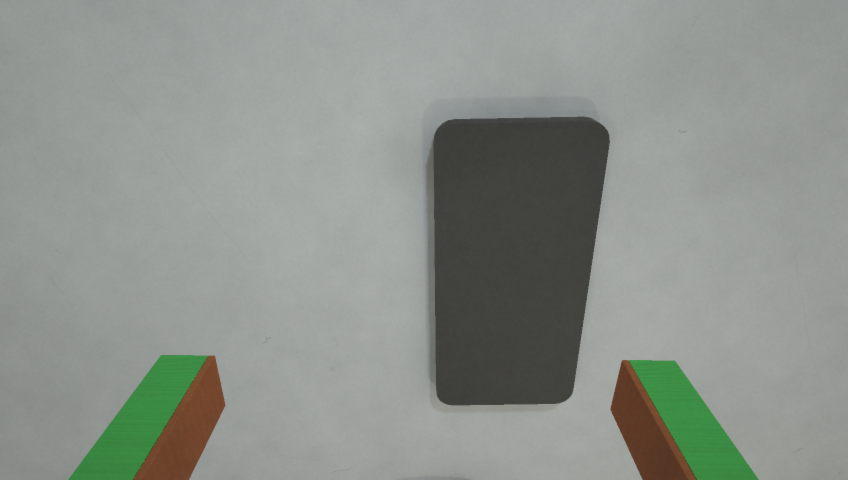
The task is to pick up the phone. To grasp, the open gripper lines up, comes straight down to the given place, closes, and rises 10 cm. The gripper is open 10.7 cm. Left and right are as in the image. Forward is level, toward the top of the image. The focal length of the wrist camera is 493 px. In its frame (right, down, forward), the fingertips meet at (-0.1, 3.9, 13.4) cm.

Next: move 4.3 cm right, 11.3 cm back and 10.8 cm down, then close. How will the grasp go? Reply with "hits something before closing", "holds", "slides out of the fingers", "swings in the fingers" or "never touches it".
slides out of the fingers

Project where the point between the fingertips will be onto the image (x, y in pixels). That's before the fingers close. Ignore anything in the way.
(496, 405)
